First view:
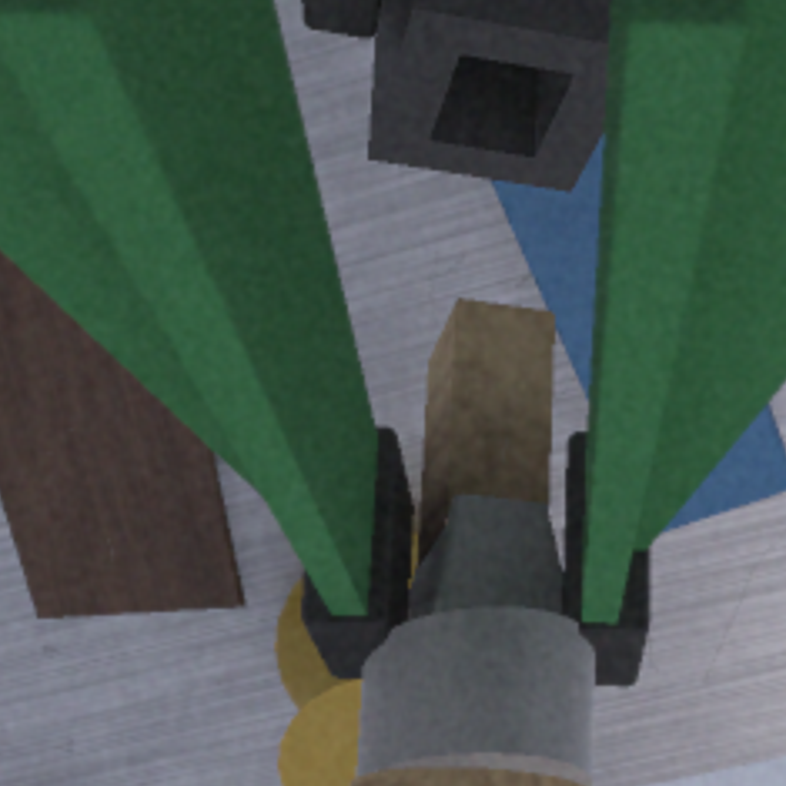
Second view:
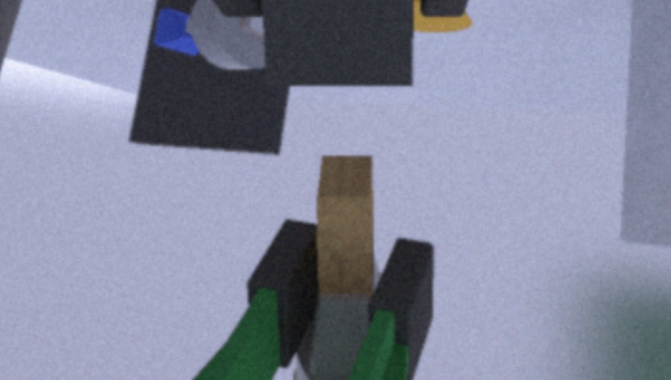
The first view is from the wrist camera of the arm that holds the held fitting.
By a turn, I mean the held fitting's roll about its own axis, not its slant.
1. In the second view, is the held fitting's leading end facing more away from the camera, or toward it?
Toward

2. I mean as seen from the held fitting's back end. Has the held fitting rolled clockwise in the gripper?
Yes

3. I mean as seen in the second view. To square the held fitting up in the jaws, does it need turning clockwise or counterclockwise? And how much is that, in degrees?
15° clockwise

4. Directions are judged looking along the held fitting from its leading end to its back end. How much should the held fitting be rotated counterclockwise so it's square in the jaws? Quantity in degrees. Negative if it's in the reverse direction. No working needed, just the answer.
-15

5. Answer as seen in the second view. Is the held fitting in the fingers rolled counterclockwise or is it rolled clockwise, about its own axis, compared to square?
Counterclockwise
